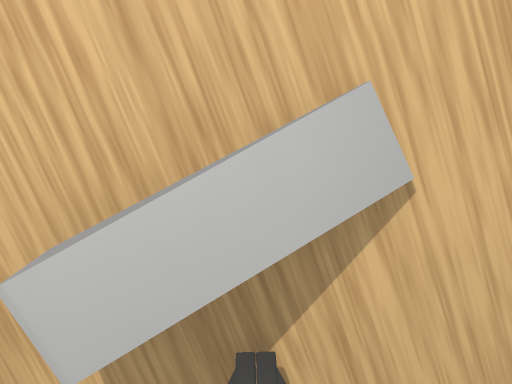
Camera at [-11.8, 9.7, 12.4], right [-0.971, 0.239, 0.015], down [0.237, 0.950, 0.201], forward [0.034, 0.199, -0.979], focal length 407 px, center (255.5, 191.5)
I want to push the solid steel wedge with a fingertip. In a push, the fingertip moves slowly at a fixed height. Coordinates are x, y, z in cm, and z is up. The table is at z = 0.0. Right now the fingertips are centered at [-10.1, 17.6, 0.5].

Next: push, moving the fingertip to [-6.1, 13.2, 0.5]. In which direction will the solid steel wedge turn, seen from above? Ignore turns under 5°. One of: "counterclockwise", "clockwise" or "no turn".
clockwise
